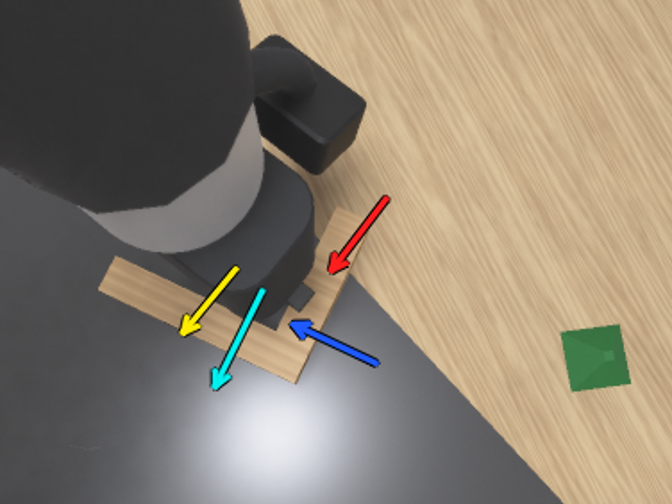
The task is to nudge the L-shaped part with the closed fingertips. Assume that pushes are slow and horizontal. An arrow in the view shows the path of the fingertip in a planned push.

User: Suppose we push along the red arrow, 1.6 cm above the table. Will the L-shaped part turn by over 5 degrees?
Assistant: Yes.
